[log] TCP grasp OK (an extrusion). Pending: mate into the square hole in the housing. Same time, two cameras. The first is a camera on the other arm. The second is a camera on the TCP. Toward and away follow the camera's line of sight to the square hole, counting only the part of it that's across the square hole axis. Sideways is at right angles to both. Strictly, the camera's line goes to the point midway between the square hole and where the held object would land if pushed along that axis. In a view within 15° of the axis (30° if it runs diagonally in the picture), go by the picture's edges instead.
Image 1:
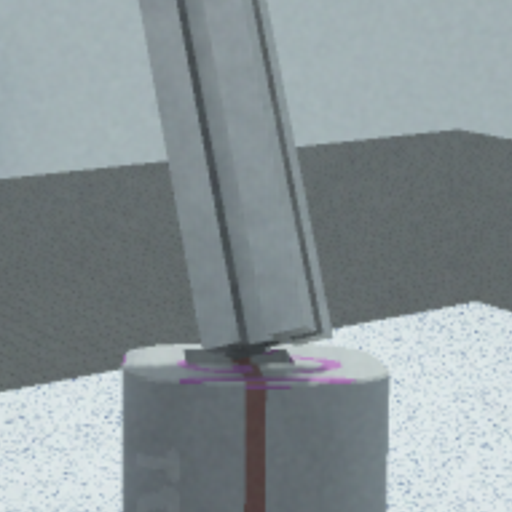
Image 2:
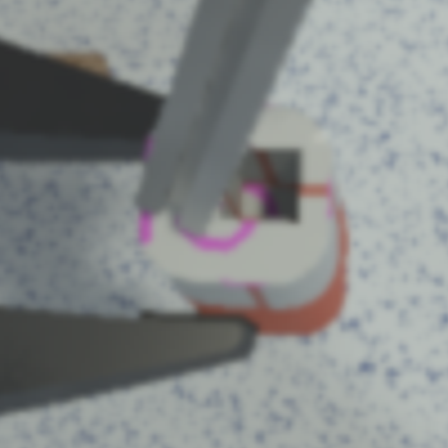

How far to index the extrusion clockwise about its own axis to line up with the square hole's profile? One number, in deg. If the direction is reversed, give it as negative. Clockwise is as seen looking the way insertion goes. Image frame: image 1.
-20.1
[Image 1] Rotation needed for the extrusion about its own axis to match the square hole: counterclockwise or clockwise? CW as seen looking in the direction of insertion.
counterclockwise
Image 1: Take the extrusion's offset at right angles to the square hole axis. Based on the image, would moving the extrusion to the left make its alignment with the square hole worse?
No
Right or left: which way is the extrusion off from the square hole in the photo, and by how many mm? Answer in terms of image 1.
Right, 3.1 mm
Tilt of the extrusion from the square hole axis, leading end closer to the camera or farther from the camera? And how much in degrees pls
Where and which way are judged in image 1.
16.9 degrees closer
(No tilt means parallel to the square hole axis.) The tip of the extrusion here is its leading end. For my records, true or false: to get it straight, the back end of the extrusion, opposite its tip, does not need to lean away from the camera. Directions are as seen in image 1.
True
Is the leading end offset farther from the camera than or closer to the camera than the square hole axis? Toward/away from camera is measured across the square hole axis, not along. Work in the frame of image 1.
closer
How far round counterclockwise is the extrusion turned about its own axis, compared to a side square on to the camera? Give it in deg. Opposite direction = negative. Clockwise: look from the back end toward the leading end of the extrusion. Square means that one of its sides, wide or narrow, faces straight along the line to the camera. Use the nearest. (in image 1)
-15.3
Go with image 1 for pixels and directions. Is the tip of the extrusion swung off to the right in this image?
Yes.
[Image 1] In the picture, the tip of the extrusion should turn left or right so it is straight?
left
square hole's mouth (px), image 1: (237, 356)
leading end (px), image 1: (269, 343)
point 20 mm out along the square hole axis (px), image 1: (239, 156)
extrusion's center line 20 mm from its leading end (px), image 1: (231, 143)
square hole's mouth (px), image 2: (261, 184)
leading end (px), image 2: (183, 191)
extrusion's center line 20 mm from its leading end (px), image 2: (209, 125)
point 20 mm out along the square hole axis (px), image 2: (242, 138)
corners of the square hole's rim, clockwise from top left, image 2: (224, 145), (303, 148), (299, 223), (219, 219)
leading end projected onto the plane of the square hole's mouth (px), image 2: (187, 197)
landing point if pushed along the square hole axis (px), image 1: (268, 370)
